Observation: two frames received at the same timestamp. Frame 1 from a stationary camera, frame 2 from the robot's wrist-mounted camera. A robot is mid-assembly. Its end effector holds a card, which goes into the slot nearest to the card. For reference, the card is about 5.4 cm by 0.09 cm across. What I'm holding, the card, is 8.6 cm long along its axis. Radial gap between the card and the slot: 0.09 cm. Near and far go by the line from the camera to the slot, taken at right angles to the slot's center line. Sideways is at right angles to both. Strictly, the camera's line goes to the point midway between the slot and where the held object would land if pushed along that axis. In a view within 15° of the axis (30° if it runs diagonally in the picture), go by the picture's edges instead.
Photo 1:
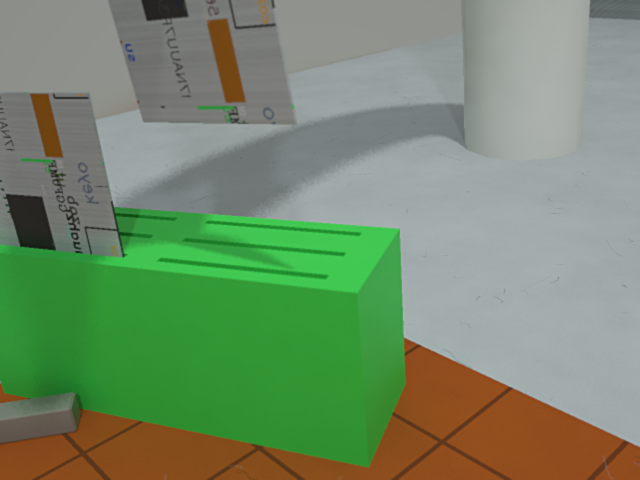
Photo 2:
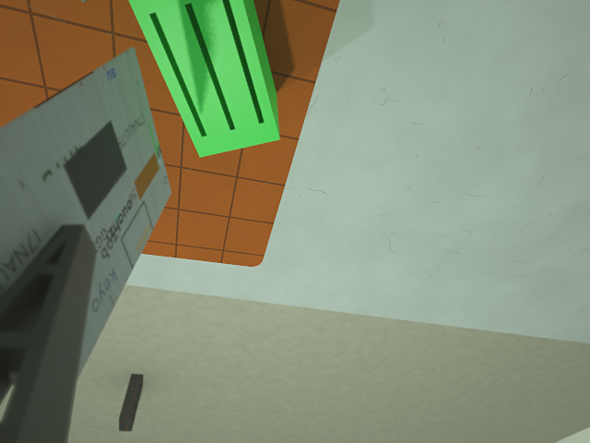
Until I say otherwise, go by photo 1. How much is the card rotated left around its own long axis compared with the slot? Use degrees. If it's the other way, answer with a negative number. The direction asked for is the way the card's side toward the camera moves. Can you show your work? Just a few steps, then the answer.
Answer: Across its tip, its midline runs from (147, 122) to (291, 124)
Matched to the slot, that would run from (135, 128) to (302, 117)
So it's rolled about 12° left
So: 12
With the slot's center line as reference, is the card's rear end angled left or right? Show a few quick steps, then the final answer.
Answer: Tip at (214, 123)
20 mm back along its center line: (195, 47)
If it were straight, that would be at (203, 46)
The difference has a component of 7.6 px left
At about 3.97 px/mm, that's 7.6 / 3.97 = 1.9 mm
Its rear end leans asin(1.9 / 20) = 5° that way, so its tip points right
So: Left
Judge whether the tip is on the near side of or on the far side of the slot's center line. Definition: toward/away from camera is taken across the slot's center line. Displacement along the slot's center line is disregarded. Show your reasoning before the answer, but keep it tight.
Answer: Photo 1: tip at (214, 123), slot at (239, 267)
Photo 2: tip at (154, 129), slot at (181, 81)
Let g be the gap along the axis, d the offset away from photo 1's camera, and s the offset to the right in photo 1
s ≈ -1.1 mm
In photo 1 it looks 39.1 mm out along the axis: 0.9 g + 0.43 d = 39.1
In photo 2 it looks 19.2 mm out along the axis: 0.4 g - 0.89 d + 0.21 s = 19.2
Solving: g = 44.4 mm, d = -1.9 mm
So: Near side
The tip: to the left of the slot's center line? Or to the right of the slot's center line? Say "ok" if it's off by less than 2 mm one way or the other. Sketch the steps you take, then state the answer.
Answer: Tip at (214, 123), slot at (239, 267)
Gap along the axis ≈ 44.3 mm
Pushed straight in, it lands at (235, 271)
Its miss has a component of 3.8 px left
Scale that way ≈ 3.44 px/mm
Offset = 3.8 / 3.44 = 1.1 mm
So: ok
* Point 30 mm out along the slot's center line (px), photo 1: (225, 171)
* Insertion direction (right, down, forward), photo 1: [0.08, 0.91, 0.41]
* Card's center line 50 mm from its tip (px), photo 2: (90, 211)
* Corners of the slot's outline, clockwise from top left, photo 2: (149, 14), (155, 12), (207, 135), (201, 136)
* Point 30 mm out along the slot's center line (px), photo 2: (168, 110)
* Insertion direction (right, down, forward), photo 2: [-0.07, -0.66, 0.74]
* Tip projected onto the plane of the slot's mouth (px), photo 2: (176, 83)
